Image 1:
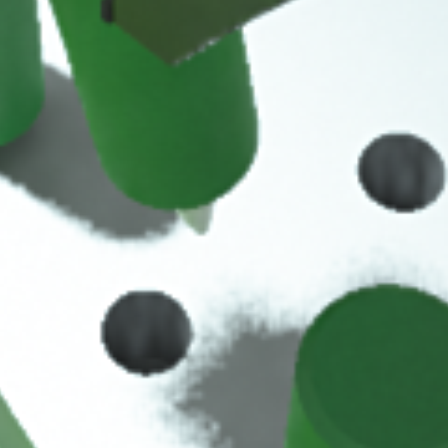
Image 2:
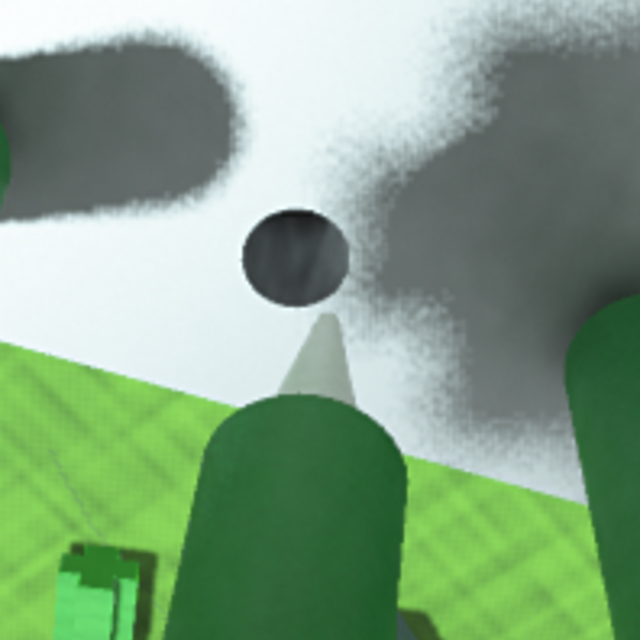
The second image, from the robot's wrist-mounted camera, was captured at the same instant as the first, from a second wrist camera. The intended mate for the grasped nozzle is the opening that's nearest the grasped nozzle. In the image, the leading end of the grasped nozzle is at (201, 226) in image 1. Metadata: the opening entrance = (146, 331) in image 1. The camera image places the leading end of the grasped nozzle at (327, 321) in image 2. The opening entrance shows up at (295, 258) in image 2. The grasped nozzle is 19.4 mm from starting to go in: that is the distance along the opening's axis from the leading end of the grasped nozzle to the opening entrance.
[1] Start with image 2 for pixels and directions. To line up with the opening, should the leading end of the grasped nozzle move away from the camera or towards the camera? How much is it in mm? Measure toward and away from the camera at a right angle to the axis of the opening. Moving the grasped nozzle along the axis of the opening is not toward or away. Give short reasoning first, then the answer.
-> Image 2: leading end at (327, 321), opening at (295, 258)
Image 1: leading end at (201, 226), opening at (146, 331)
Let g be the gap along the axis, d the offset away from image 2's camera, and s the offset to the right in image 2
s ≈ 2.6 mm
In image 2 it looks 4.3 mm out along the axis: 0.43 g + 0.9 d - 0.02 s = 4.3
In image 1 it looks 9.0 mm out along the axis: 0.38 g - 0.71 d - 0.6 s = 9.0
Solving: g = 19.5 mm, d = -4.5 mm
Answer: away, 4.5 mm
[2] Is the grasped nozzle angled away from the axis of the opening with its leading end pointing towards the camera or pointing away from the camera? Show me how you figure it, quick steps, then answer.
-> Leading end at (327, 321)
30 mm back along its center line: (285, 597)
If it were straight, that would be at (325, 561)
The difference has a component of 38.5 px away from the camera
At about 13.86 px/mm, that's 38.5 / 13.86 = 2.8 mm
Its tail end leans asin(2.8 / 30) = 5° that way, so its leading end points towards the camera
Answer: towards
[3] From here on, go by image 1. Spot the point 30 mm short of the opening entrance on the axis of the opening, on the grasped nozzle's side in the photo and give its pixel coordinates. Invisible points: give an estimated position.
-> (145, 192)
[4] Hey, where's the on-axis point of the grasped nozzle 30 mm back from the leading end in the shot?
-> (161, 68)
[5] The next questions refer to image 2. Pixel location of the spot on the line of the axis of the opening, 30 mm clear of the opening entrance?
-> (287, 453)
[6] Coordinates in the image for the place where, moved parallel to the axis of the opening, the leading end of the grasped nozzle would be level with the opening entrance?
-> (328, 206)
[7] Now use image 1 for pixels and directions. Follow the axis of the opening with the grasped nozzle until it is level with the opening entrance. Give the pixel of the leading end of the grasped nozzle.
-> (197, 313)
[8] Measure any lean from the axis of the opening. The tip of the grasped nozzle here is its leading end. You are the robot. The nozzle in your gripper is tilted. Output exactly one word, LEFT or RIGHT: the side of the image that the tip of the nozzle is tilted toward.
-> RIGHT
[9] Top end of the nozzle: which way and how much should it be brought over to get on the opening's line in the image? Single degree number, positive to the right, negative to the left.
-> 7°
